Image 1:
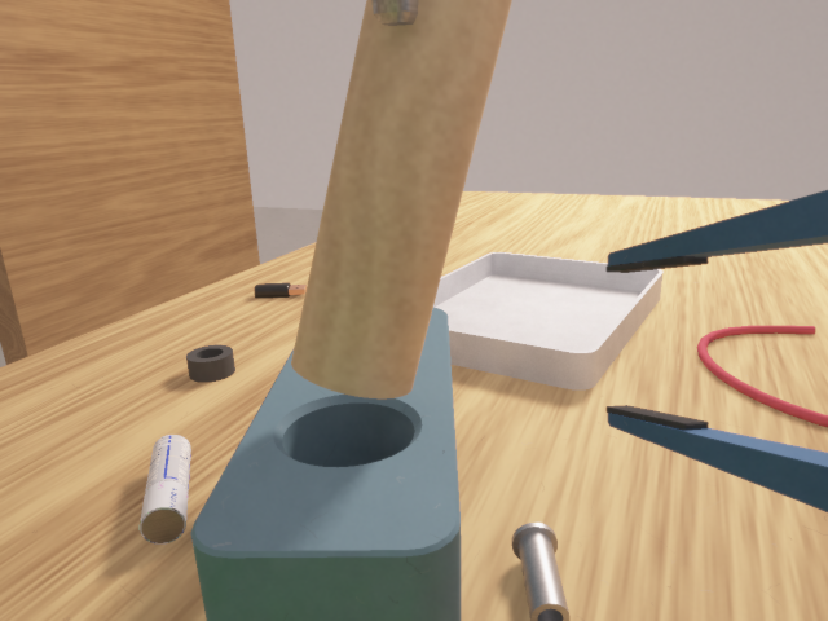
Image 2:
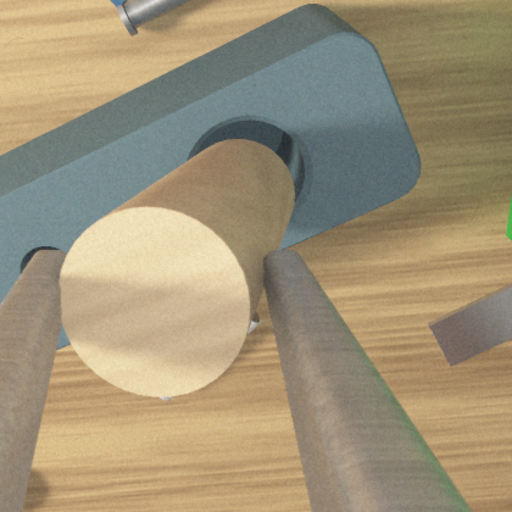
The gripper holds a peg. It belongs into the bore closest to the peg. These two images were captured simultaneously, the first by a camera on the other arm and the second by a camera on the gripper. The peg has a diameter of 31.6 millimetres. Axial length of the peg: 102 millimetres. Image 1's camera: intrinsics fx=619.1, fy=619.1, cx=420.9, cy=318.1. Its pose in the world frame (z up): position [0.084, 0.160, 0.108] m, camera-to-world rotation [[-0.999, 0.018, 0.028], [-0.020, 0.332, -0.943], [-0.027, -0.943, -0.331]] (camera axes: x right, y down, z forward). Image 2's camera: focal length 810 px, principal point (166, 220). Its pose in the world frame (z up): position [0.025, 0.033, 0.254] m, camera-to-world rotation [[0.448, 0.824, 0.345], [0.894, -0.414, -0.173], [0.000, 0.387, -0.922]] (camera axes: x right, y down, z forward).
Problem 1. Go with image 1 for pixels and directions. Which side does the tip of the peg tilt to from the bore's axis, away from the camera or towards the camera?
towards

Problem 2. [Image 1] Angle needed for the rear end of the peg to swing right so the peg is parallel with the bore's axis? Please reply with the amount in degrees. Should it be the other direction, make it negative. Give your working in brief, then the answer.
Tip at (352, 373)
50 mm back along its center line: (397, 179)
If it were straight, that would be at (339, 174)
The difference has a component of 59.3 px right
At about 4.27 px/mm, that's 59.3 / 4.27 = 13.9 mm
Its rear end leans asin(13.9 / 50) = 16° that way, so its tip points left
Answer: -16

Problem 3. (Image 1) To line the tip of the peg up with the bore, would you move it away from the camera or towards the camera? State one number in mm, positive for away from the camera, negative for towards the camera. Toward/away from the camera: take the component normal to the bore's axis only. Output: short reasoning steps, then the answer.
Image 1: tip at (352, 373), bore at (348, 426)
Image 2: tip at (238, 195), bore at (248, 177)
Let g be the gap along the axis, d the offset away from image 1's camera, and s the offset to the right in image 1
s ≈ 2.0 mm
In image 1 it looks 13.3 mm out along the axis: 0.88 g + 0.48 d = 13.3
In image 2 it looks -4.1 mm across the axis (right is positive): -0.94 d - 0.33 s = -4.1
Solving: g = 13.1 mm, d = 3.7 mm
Answer: -3.7

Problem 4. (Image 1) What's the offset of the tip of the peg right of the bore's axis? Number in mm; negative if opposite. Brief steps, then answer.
Tip at (352, 373), bore at (348, 426)
Gap along the axis ≈ 13.2 mm
Pushed straight in, it lands at (356, 418)
Its miss has a component of 7.9 px right
Scale that way ≈ 3.86 px/mm
Offset = 7.9 / 3.86 = 2.0 mm
Answer: +2.0
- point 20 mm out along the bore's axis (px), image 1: (343, 354)
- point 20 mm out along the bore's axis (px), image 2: (255, 202)
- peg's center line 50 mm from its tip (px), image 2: (207, 233)
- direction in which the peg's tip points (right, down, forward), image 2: [0.22, -0.20, 0.96]
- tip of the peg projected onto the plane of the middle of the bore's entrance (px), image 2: (234, 179)
